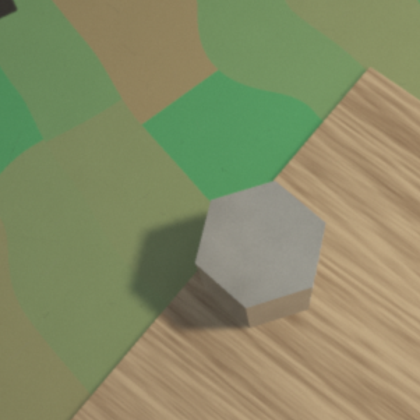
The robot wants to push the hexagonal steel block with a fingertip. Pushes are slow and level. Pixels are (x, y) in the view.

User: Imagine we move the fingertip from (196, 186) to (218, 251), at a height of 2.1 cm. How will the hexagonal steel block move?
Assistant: It slides, and turns counterclockwise by about 25° (seen from above).
